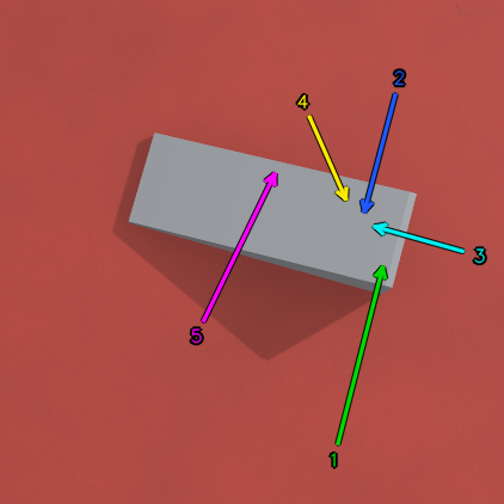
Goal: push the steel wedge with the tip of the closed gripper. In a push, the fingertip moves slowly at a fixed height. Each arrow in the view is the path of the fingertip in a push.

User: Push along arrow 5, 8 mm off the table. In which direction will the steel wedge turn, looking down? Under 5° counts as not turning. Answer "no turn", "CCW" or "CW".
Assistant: CW
